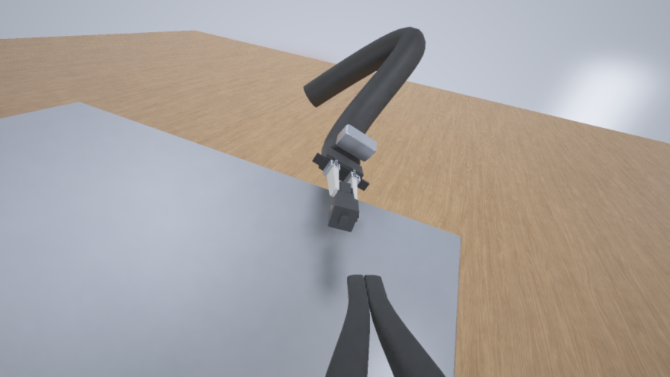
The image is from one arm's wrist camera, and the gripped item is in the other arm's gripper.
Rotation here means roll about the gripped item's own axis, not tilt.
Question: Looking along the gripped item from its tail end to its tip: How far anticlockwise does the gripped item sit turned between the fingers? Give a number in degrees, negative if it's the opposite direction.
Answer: -16.3
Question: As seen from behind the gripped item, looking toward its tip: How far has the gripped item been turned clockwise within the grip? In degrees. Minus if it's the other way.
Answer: 16.3
